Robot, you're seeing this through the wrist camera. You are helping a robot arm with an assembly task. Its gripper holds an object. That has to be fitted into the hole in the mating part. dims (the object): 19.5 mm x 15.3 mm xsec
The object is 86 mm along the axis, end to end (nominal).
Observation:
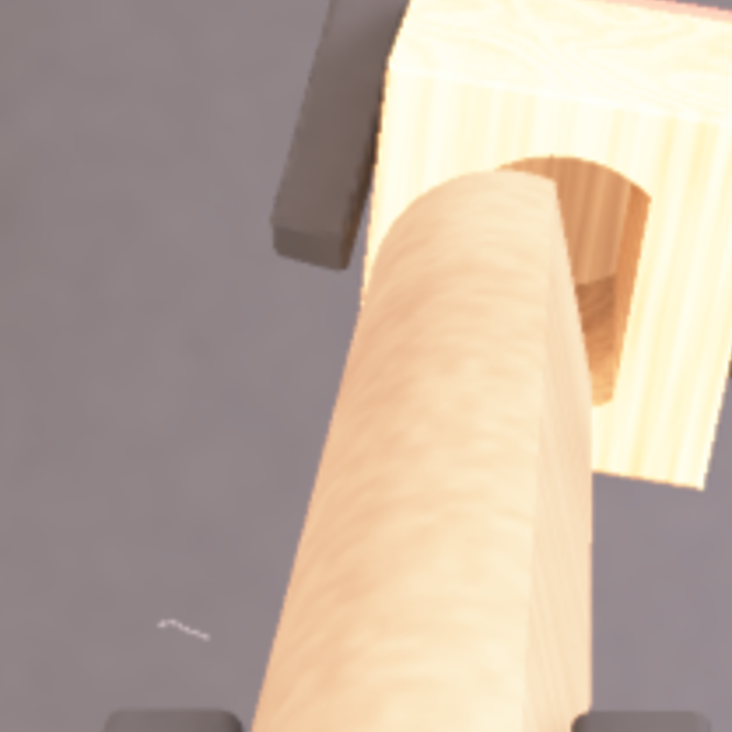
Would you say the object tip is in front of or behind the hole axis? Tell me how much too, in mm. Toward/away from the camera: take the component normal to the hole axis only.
2.5 mm in front

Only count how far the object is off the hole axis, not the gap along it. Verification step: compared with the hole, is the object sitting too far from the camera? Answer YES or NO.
NO

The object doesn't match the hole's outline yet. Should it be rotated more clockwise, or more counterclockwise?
It should be rotated more clockwise.

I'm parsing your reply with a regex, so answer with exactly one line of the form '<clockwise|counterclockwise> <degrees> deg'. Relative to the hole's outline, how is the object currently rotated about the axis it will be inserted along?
counterclockwise 20 deg

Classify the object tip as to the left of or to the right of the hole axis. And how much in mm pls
4.0 mm left

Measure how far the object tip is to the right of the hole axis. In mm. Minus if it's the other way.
-4.0

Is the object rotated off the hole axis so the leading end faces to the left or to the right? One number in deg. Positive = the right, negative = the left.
-1

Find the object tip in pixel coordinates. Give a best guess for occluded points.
(500, 296)

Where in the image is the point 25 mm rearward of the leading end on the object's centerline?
(485, 435)

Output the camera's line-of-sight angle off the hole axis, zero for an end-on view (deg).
20

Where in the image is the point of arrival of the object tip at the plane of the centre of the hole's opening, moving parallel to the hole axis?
(506, 251)
